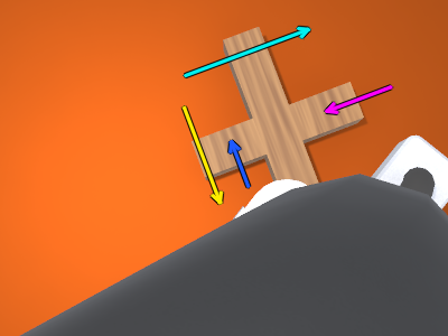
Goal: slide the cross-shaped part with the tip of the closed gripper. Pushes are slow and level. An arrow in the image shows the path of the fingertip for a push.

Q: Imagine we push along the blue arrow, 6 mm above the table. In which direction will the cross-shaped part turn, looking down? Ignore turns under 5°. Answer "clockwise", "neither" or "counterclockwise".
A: clockwise
